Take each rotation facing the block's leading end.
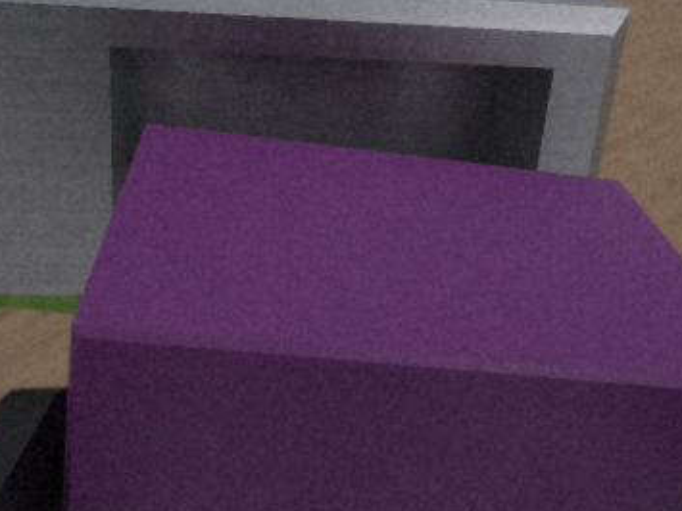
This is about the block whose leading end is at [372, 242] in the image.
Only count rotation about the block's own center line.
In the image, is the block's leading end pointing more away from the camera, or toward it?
Away
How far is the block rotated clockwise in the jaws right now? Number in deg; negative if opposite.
-11
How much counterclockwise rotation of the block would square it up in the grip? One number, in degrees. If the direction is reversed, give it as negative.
-11
